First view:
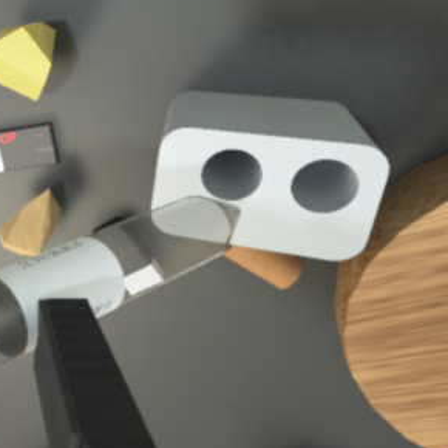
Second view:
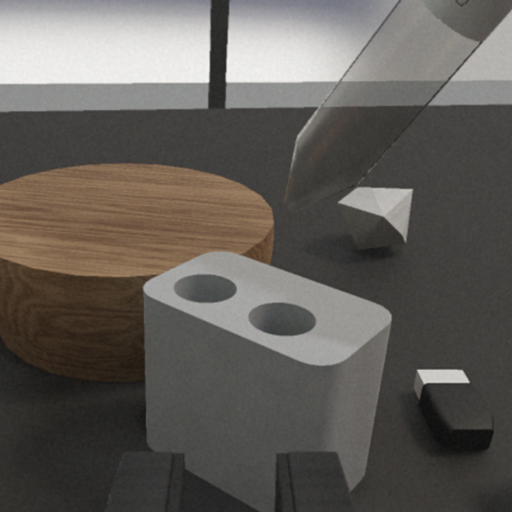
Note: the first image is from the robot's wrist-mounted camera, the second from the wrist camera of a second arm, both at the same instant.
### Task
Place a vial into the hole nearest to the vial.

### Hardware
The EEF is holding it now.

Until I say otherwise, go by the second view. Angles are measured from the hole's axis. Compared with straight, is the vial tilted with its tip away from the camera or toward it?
It's tilted with its tip away from the camera.

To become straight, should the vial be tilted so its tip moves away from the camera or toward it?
It should be tilted so its tip moves toward the camera.

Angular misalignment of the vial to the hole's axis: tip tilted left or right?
left

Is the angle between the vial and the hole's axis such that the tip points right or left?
left

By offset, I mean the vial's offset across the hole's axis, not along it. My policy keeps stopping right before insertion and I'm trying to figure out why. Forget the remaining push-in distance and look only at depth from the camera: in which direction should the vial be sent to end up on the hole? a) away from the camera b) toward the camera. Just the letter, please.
a

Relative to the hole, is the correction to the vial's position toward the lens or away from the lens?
Away from the lens
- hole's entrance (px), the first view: (231, 175)
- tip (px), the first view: (233, 212)
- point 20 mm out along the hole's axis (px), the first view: (233, 198)
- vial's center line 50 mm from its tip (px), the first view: (111, 266)
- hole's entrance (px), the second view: (282, 318)
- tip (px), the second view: (292, 204)
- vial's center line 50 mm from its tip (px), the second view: (430, 33)
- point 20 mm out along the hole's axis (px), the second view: (288, 249)
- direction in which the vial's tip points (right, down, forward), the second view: [-0.47, 0.55, 0.69]
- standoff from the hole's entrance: 32.2 mm
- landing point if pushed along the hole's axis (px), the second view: (281, 320)
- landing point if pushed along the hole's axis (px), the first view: (229, 172)

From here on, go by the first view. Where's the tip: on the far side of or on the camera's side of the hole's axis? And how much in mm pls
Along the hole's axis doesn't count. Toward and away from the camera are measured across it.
camera's side, 1.0 mm

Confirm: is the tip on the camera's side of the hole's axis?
yes
